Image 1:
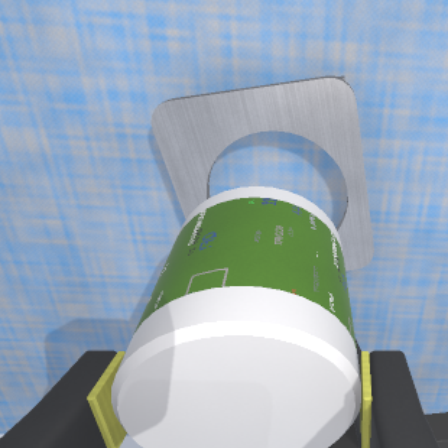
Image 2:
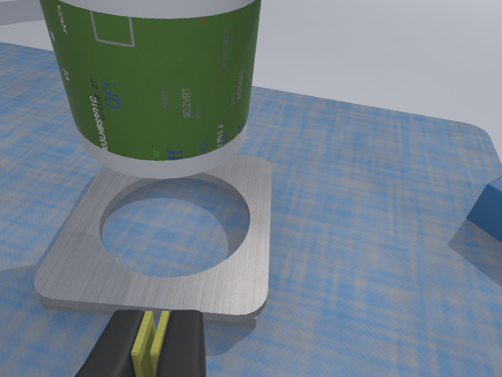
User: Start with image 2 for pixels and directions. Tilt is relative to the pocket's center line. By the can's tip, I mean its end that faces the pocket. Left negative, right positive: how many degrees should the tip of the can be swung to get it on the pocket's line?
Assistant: 2°

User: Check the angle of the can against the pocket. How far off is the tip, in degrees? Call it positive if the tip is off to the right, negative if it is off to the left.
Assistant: -2°

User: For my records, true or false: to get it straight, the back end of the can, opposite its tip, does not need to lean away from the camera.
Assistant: False

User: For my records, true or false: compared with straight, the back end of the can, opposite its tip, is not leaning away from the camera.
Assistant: True
